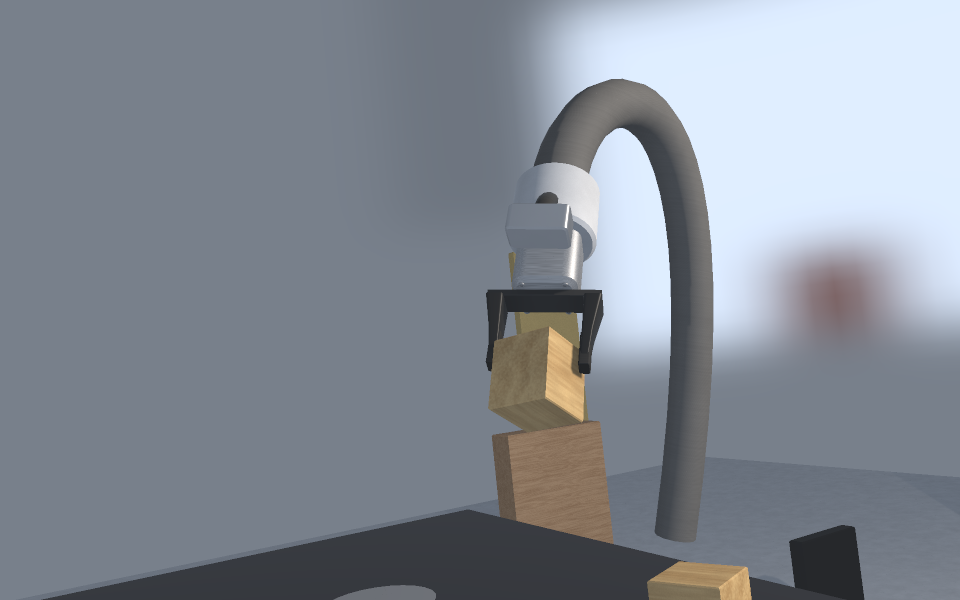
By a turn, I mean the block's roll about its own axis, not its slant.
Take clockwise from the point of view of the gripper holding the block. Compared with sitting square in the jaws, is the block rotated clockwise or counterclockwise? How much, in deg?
Clockwise, 27.0°

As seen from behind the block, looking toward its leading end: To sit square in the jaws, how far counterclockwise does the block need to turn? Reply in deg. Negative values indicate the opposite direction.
27.0
